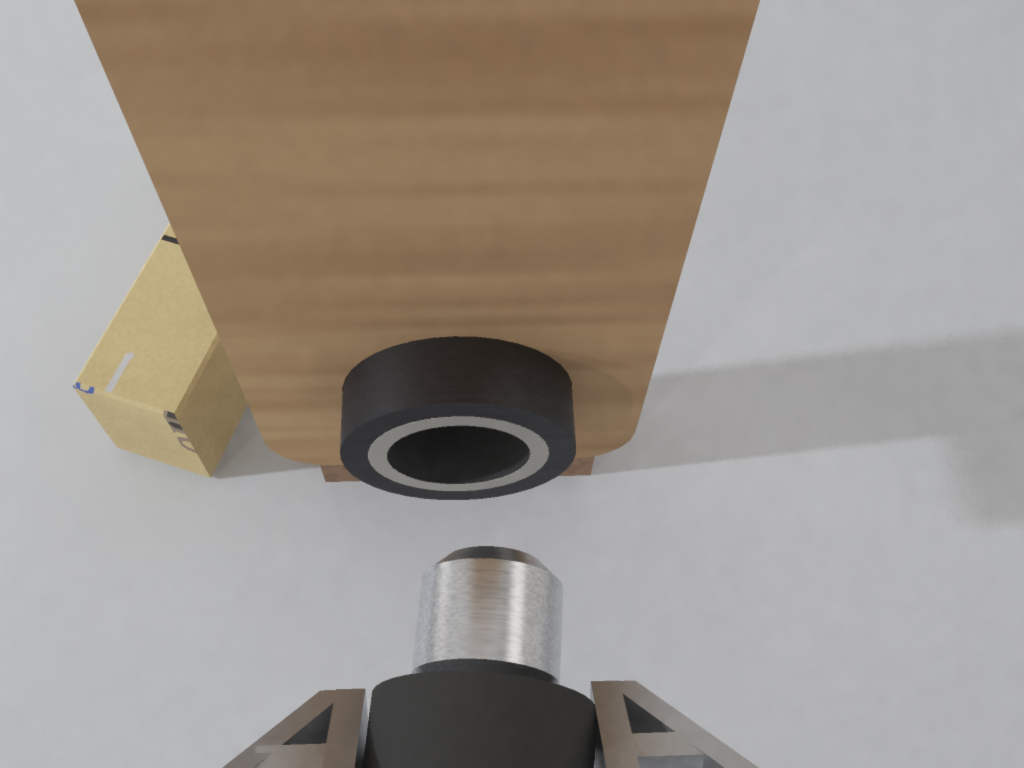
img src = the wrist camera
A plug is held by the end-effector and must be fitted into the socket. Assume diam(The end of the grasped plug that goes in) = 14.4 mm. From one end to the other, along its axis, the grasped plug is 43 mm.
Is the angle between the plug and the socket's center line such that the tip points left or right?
Right
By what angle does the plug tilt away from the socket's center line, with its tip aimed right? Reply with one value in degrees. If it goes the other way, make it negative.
6
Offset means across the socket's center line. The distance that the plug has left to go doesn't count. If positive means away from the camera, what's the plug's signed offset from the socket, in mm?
+4.4 mm
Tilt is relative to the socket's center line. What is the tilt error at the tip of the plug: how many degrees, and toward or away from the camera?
3° away from the camera
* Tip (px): (493, 565)
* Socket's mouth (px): (458, 456)
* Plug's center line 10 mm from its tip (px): (486, 662)
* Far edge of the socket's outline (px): (460, 483)
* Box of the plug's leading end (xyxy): [444, 546, 542, 582]
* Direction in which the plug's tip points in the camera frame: [0.06, -0.86, 0.51]
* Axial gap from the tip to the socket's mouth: 1.03 cm
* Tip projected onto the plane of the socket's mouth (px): (490, 472)
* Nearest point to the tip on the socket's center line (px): (460, 551)
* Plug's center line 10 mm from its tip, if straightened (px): (496, 663)
